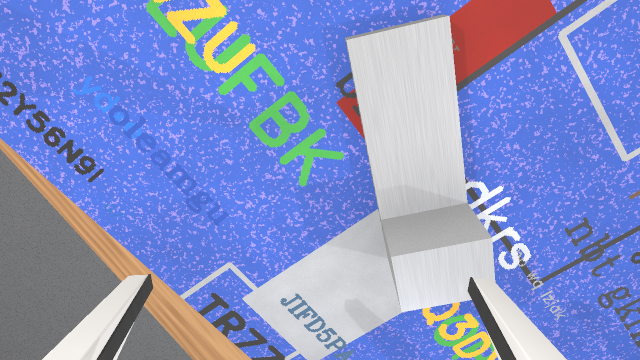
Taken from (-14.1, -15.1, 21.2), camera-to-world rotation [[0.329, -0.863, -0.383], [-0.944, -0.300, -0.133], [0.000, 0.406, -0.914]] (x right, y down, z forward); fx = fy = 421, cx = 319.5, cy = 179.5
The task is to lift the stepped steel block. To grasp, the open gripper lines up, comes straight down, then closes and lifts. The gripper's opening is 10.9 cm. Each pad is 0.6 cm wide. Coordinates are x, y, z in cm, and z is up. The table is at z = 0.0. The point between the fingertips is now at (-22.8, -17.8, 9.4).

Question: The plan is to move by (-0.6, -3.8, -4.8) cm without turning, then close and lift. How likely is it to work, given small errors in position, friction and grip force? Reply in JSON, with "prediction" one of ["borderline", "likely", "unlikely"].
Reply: {"prediction": "borderline"}
